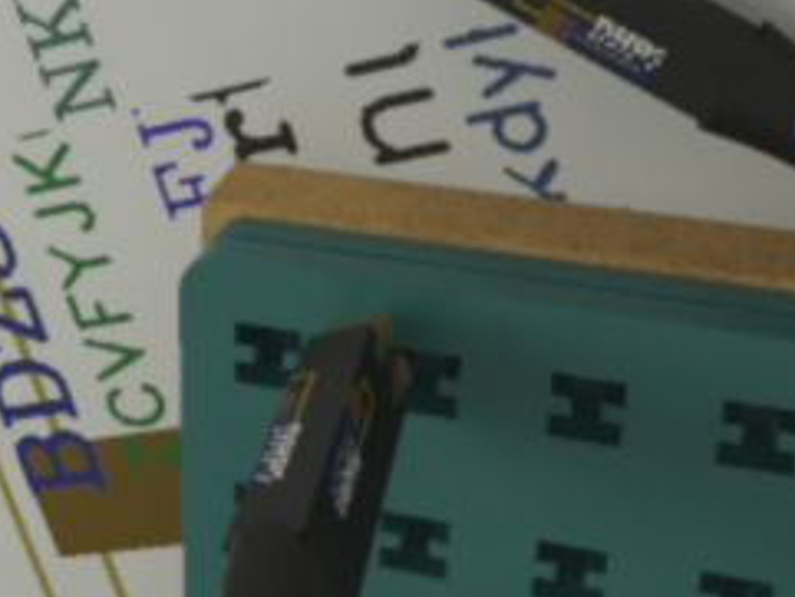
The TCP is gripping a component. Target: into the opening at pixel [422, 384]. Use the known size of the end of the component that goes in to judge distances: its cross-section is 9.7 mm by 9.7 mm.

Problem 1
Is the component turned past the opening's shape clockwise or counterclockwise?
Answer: counterclockwise
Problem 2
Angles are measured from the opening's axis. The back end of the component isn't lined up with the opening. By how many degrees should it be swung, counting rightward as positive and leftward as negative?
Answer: -3.7°
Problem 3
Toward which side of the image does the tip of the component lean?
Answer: Left
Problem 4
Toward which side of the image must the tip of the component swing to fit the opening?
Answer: Right
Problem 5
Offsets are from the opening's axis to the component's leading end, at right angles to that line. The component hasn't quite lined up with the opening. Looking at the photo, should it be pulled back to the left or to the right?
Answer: It should be pulled back to the right.
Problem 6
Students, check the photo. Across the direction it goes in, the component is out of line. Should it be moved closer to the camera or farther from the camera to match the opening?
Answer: Farther
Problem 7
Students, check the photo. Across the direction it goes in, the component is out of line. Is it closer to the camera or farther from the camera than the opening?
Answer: Closer
